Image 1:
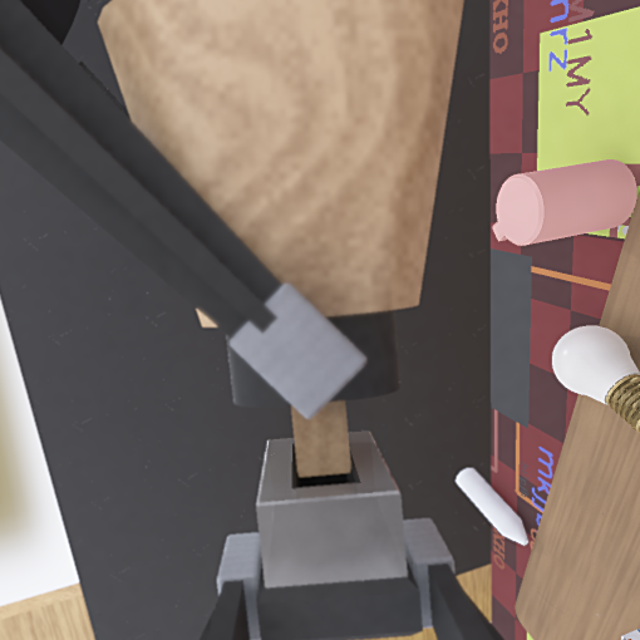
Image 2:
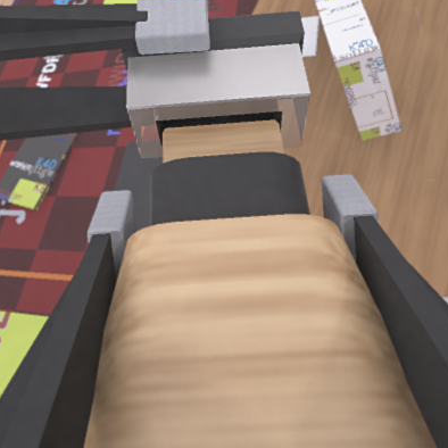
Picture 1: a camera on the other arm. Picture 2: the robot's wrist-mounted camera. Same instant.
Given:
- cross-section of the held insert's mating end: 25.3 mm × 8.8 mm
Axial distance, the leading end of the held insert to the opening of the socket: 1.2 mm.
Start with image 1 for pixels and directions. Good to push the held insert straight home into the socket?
Yes. It's lined up and straight, so guide it straight in.
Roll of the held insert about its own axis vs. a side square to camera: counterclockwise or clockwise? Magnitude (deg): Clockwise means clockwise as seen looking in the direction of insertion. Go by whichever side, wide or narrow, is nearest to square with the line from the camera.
Counterclockwise, 1 degree
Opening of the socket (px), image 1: (322, 460)
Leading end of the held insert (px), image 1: (321, 454)
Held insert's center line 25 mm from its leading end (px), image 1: (308, 321)
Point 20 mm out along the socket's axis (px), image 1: (312, 354)
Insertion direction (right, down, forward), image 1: [0.10, 0.99, 0.11]
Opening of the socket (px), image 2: (219, 129)
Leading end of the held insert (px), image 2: (220, 133)
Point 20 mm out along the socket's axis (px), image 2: (227, 215)
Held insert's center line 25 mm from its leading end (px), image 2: (231, 246)
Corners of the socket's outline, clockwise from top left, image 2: (158, 122), (279, 113), (277, 136), (163, 144)
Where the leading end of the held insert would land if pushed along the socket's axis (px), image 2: (220, 129)
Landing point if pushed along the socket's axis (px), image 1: (322, 460)
